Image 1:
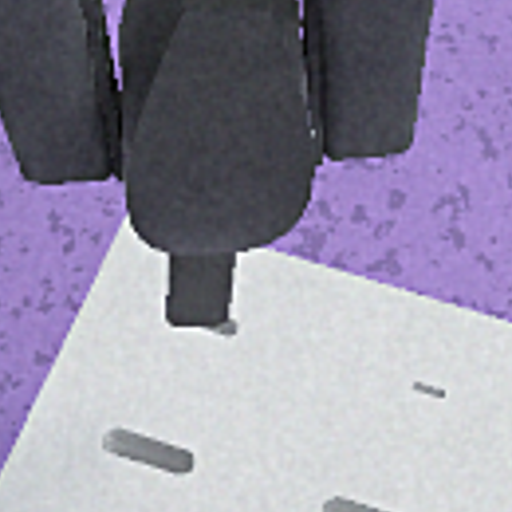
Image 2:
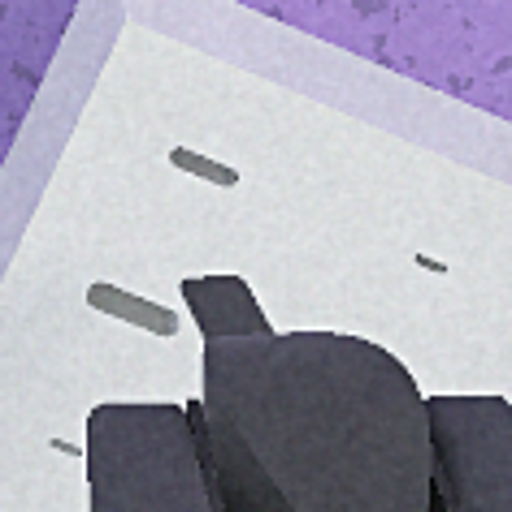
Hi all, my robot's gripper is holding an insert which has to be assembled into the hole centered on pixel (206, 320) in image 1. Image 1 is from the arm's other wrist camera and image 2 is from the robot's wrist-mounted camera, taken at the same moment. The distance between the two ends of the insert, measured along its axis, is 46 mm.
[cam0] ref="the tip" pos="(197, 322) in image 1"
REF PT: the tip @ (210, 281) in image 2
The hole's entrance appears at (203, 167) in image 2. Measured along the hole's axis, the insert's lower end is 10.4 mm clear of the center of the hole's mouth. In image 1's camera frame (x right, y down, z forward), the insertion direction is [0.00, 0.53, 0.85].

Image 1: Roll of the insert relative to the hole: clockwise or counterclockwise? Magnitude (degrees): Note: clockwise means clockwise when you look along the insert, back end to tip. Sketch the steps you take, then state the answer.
Across its tip, its midline runs from (171, 323) to (223, 321)
Matched to the hole, that would run from (172, 313) to (221, 331)
So it's rolled about 25° counterclockwise
Answer: Counterclockwise, 25°
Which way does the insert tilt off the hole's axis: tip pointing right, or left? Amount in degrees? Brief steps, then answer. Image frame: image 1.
Tip at (197, 322)
30 mm back along its center line: (213, 119)
If it were straight, that would be at (169, 109)
The difference has a component of 42.2 px right
At about 14.64 px/mm, that's 42.2 / 14.64 = 2.9 mm
Its back end leans asin(2.9 / 30) = 6° that way, so its tip points left
Answer: Left, 6°
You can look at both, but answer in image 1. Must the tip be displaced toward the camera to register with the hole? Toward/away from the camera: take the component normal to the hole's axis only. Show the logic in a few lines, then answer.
Image 1: tip at (197, 322), hole at (206, 320)
Image 2: tip at (210, 281), hole at (203, 167)
Let g be the gap along the axis, d the offset away from image 1's camera, and s the offset to the right in image 1
s ≈ -0.8 mm
In image 1 it looks 0.0 mm out along the axis: 0.49 g + 0.87 d = 0.0
In image 2 it looks 8.5 mm out along the axis: 0.32 g - 0.92 d + 0.25 s = 8.5
Solving: g = 10.4 mm, d = -5.8 mm
Answer: No
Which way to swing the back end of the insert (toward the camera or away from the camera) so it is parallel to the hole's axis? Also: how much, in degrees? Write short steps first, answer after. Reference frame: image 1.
If it were straight, the insert would be seen about 29° from end-on
It's seen about 28° from end-on
Its back end leans 29 - 28 = 1° toward the camera, so its tip points away from the camera
Answer: Away, 1°
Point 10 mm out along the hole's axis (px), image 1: (199, 262)
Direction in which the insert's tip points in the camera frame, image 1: [-0.10, 0.50, 0.86]
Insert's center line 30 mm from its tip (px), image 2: (305, 462)
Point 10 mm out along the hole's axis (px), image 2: (216, 206)
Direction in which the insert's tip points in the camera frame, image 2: [-0.13, -0.25, 0.96]
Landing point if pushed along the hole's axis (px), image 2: (197, 236)
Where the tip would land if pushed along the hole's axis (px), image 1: (204, 380)
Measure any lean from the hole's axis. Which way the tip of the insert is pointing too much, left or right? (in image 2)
It points too much to the left.
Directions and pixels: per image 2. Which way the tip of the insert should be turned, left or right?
It should be turned to the right.
